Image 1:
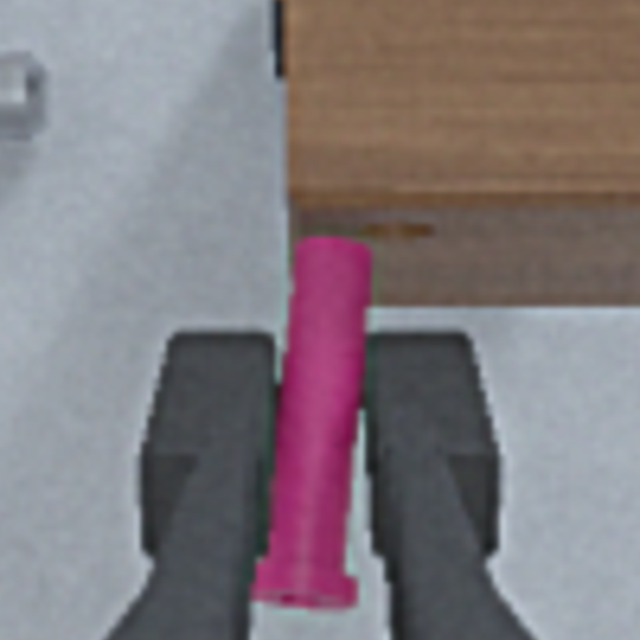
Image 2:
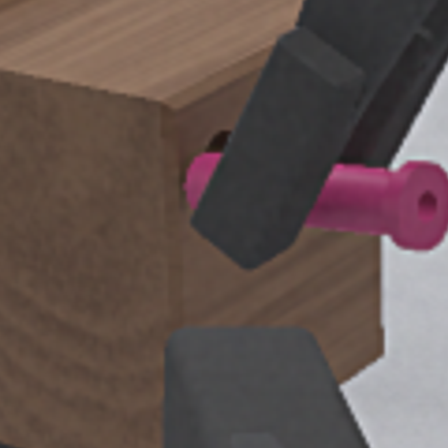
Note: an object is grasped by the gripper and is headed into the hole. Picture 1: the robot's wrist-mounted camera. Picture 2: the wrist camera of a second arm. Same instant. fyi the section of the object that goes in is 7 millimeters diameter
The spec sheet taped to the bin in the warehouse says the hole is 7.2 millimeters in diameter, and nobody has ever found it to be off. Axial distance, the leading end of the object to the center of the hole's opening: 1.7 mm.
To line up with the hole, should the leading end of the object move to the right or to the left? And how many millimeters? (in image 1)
Right, 5.3 mm

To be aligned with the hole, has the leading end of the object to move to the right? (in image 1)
Yes

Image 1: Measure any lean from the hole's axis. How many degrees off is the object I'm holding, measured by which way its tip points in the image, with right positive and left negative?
5°

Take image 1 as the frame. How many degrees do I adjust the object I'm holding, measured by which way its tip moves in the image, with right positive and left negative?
-5°

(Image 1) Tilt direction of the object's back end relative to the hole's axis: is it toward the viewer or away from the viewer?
Toward

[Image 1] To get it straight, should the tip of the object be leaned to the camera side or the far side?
Lean it 9° to the camera side.
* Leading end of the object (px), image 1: (334, 251)
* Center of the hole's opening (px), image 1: (395, 231)
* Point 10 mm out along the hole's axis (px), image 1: (396, 345)
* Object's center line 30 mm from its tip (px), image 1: (299, 597)
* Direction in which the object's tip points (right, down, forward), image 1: [0.10, -0.94, 0.34]
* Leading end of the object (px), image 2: (206, 183)
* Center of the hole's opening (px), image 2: (221, 160)
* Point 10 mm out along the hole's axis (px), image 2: (295, 176)
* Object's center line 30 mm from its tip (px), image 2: (425, 206)
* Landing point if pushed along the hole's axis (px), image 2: (194, 181)
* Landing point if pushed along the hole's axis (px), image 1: (334, 232)
